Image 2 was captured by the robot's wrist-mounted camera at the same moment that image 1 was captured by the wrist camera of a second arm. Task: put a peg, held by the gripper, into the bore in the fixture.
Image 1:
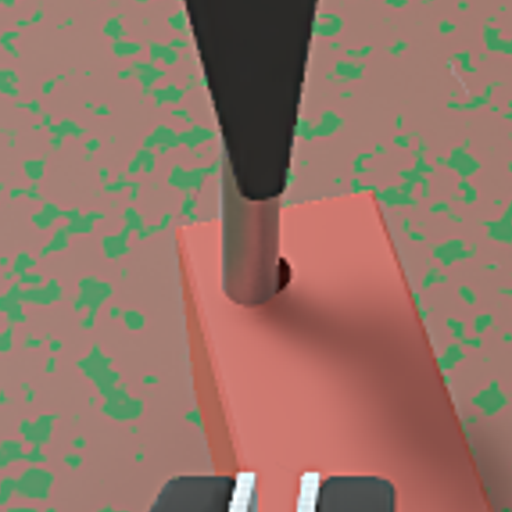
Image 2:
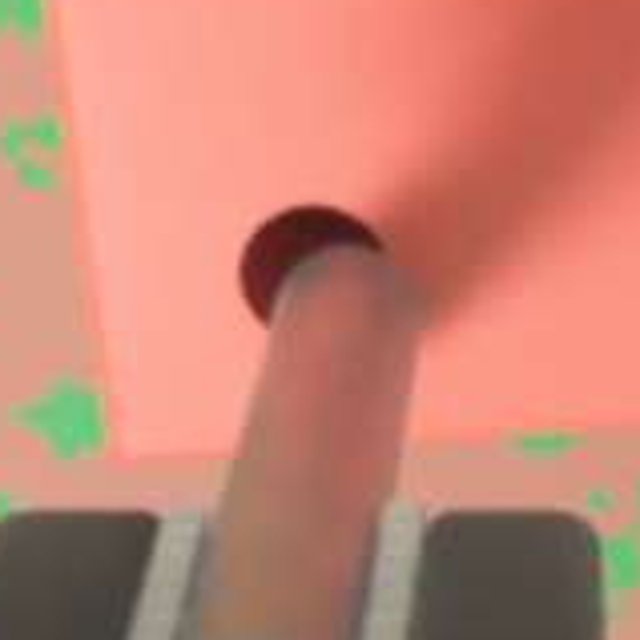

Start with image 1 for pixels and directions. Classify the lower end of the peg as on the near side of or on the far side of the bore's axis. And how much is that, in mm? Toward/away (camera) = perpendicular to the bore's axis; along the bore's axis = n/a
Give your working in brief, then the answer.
Image 1: leading end at [249, 284], bore at [263, 273]
Image 2: leading end at [350, 316], bore at [315, 276]
Let g be the gap along the axis, d the offset away from image 1's camera, and s the offset to the right in image 1
s ≈ -1.7 mm
In image 1 it looks -1.1 mm out along the axis: 0.63 g + 0.77 d + 0.01 s = -1.1
In image 2 it looks 1.9 mm across the axis (right is positive): -0.99 d - 0.14 s = 1.9
Solving: g = 0.3 mm, d = -1.7 mm
Answer: 1.7 mm to the near side
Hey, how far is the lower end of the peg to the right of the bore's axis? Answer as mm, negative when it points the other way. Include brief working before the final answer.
Leading end at [249, 284], bore at [263, 273]
Gap along the axis ≈ 0.3 mm
Pushed straight in, it lands at [249, 285]
Its miss has a component of 14.0 px left
Scale that way ≈ 8.3 px/mm
Offset = 14.0 / 8.3 = 1.7 mm
Answer: -1.7
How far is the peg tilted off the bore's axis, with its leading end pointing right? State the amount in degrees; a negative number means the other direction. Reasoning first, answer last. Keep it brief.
Leading end at [249, 284]
10 mm back along its center line: [250, 229]
If it were straight, that would be at [246, 229]
The difference has a component of 4.2 px right
At about 8.69 px/mm, that's 4.2 / 8.69 = 0.5 mm
Its back end leans asin(0.5 / 10) = 3° that way, so its leading end points left
Answer: -3
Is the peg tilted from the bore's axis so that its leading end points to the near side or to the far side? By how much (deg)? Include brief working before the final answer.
If it were straight, the peg would be seen about 39° from end-on
It's seen about 39° from end-on
Its back end leans 39 - 39 = 0°
Answer: 0°
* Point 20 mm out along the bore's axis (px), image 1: [257, 160]
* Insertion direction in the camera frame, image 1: [-0.05, 0.62, 0.78]
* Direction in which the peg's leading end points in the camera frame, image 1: [-0.09, 0.63, 0.77]
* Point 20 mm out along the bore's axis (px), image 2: [273, 459]
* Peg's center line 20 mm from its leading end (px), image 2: [312, 482]
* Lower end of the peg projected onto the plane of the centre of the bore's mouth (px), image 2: [350, 314]
